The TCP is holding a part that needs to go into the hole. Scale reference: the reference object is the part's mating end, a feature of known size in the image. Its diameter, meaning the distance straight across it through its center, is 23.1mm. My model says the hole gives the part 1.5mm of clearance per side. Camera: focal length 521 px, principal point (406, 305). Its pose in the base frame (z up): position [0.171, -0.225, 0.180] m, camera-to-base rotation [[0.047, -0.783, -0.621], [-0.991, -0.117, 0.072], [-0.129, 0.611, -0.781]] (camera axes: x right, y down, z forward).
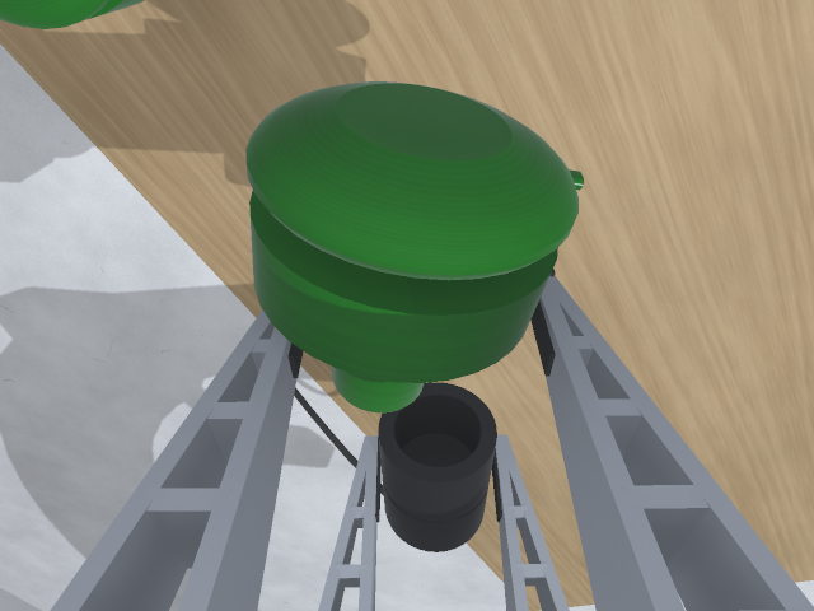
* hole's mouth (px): (437, 428)
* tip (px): (377, 376)
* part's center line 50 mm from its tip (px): (409, 205)
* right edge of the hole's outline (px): (481, 427)
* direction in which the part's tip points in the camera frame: [-0.15, 0.73, 0.66]
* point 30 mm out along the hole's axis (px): (440, 360)
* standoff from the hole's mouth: 31.4 mm
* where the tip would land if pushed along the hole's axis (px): (383, 447)

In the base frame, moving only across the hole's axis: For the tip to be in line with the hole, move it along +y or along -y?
-y

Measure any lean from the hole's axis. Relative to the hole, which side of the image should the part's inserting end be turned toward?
Right

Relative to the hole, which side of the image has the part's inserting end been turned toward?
Left

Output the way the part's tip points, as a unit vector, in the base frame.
[-0.99, 0.12, -0.05]

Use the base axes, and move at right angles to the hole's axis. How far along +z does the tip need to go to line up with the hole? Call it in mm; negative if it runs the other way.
-8.6

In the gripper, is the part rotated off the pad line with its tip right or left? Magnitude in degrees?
left, 10°

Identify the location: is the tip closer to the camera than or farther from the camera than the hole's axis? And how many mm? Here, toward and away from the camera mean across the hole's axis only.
closer, 6.5 mm

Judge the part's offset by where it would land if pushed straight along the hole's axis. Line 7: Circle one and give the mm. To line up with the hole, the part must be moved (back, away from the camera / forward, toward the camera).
Back, away from the camera, 6.5 mm

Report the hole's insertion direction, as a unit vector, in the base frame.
[-1.00, -0.05, -0.06]
